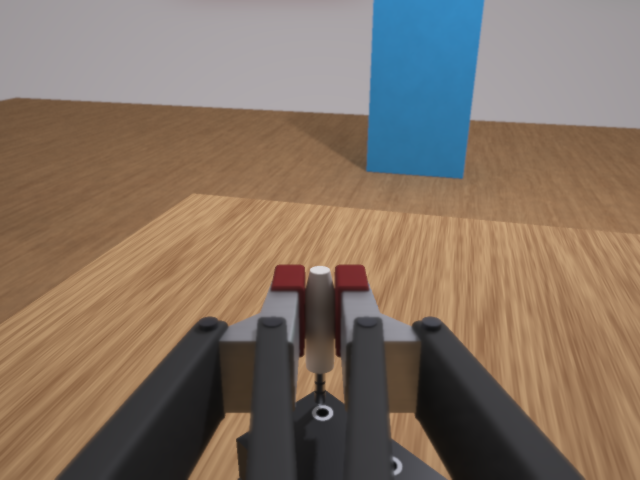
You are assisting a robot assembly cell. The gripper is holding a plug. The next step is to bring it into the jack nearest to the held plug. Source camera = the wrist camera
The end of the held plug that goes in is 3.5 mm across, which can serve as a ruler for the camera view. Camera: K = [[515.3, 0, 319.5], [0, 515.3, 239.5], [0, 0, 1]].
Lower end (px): [319, 402]
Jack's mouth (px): [322, 412]
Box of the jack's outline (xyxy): [316, 408, 329, 417]
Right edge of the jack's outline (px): [329, 412]
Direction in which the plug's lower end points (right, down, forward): [0.00, 0.94, 0.34]
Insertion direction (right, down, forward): [0.00, 0.91, 0.41]
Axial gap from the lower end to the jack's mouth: 2 mm
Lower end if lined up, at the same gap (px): [322, 408]
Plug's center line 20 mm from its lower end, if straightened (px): [320, 351]
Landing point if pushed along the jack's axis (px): [319, 406]

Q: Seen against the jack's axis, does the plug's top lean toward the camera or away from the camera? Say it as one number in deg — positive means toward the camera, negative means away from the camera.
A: -4

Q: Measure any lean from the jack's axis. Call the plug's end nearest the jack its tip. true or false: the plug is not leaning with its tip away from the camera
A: true

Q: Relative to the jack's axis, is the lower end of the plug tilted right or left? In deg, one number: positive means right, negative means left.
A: 0

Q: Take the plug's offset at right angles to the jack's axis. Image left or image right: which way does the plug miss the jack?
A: Image left

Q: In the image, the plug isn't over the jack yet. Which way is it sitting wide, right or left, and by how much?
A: Left, 1 mm

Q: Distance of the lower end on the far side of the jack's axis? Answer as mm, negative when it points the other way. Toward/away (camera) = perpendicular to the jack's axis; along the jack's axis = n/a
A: 3
